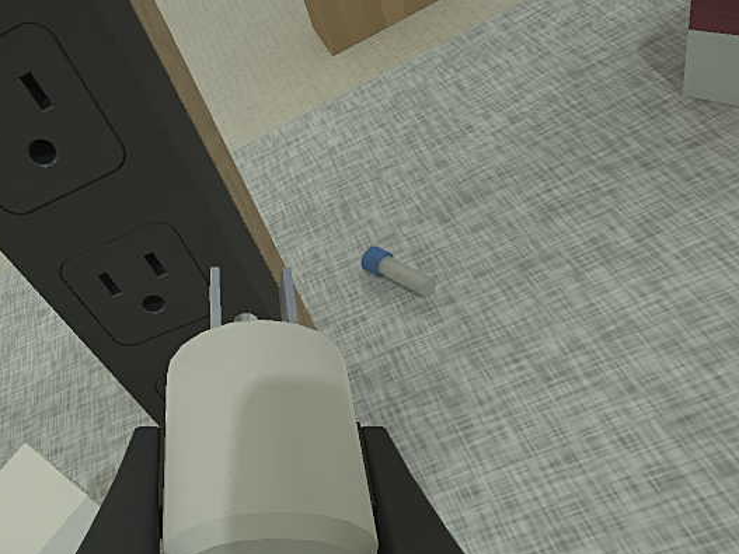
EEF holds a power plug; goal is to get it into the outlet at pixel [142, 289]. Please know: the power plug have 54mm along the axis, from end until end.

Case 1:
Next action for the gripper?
Tilt the power plug's back end 4° right and 3° closer to the camera, pivoting on its leading end. Turn it 26° counterclockwise, as seen from its back end. Move the power plug 22.1 mm left and 25.0 mm farther from the camera. Then push it straight in.
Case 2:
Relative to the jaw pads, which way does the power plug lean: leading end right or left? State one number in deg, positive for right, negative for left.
0
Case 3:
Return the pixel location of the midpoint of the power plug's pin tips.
(247, 298)
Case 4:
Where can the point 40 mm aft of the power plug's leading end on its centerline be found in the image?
(261, 489)
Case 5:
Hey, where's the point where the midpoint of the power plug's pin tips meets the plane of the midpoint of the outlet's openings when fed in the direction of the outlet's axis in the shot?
(228, 194)
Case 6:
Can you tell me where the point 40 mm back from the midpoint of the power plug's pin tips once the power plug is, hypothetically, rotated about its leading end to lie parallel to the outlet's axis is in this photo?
(281, 481)
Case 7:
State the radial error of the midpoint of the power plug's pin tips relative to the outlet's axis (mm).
33.4 mm
